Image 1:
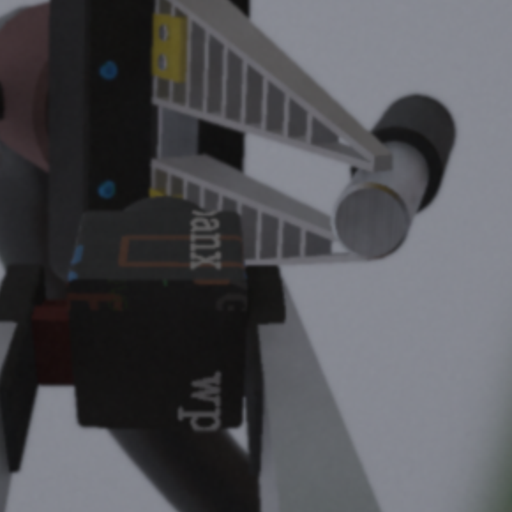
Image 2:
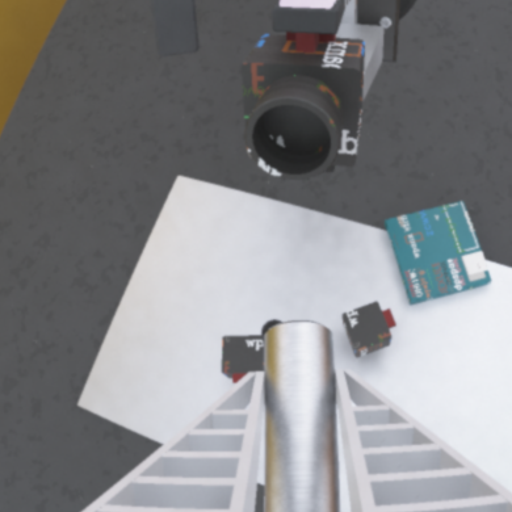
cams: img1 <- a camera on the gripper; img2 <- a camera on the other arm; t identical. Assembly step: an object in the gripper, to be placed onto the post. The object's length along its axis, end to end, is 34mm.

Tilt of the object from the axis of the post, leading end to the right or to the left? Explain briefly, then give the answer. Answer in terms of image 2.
Leading end at x=291, y=140
30 mm back along its center line: x=310, y=87
If it were straight, that would be at x=286, y=56
The difference has a component of 22.4 px to the right
At about 3.9 px/mm, that's 22.4 / 3.9 = 5.7 mm
Its rear end leans asin(5.7 / 30) = 11° that way, so its leading end points to the left
Answer: left
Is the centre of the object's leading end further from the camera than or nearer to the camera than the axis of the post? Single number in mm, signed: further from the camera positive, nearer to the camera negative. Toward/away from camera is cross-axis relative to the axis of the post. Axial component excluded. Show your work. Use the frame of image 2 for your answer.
Image 2: leading end at x=291, y=140, post at x=298, y=333
Image 1: leading end at x=164, y=247, post at x=369, y=222
Let g be the gap along the axis, d the offset away from image 2's camera, and s the offset to the right in image 2
s ≈ 0.1 mm
In image 2 it looks 41.2 mm out along the axis: 0.91 g - 0.41 d = 41.2
In image 1 it looks -29.6 mm across the axis (right is positive): 0.92 d + 0.4 s = -29.6
Solving: g = 30.8 mm, d = -32.2 mm
Answer: -32.2
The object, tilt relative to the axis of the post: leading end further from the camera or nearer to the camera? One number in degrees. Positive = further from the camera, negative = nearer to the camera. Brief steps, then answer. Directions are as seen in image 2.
Leading end at x=291, y=140
30 mm back along its center line: x=310, y=87
If it were straight, that would be at x=286, y=56
The difference has a component of 26.8 px further from the camera
At about 2.97 px/mm, that's 26.8 / 2.97 = 9.0 mm
Its rear end leans asin(9.0 / 30) = 17° that way, so its leading end points nearer to the camera
Answer: -17
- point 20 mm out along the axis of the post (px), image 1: x=353, y=251
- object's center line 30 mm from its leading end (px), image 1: x=159, y=342
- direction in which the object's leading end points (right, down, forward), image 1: [0.00, -0.38, 0.93]
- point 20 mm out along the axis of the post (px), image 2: x=296, y=260
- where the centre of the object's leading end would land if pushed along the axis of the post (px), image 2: x=296, y=260
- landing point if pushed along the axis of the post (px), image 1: x=213, y=206
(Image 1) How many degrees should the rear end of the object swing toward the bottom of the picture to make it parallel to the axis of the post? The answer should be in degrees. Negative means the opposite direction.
-12
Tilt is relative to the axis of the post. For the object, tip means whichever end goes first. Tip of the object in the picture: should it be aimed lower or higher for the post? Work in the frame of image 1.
lower
